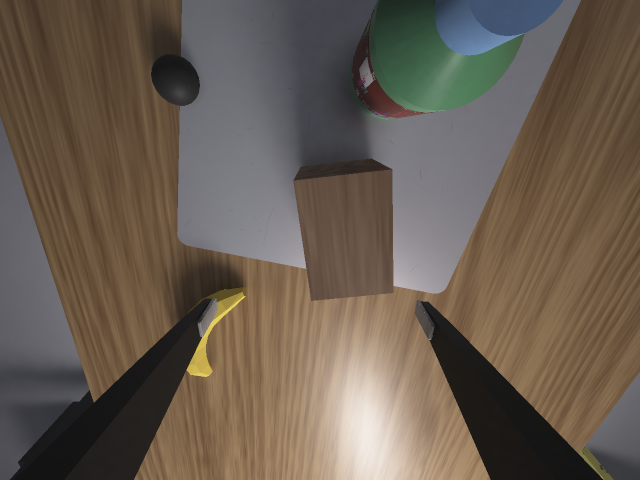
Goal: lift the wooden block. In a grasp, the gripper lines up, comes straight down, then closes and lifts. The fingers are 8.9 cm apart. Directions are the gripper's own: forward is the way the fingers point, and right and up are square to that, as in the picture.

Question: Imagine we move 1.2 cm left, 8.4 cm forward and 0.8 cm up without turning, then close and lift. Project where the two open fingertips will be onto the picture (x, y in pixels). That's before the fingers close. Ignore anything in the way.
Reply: (240, 225) and (362, 227)

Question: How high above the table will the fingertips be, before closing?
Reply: 3.5 cm

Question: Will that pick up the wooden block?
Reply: No

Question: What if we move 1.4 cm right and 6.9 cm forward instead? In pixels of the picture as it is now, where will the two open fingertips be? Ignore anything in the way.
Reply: (272, 244) and (401, 246)

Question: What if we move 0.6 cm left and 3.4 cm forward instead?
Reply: (227, 267) and (384, 269)
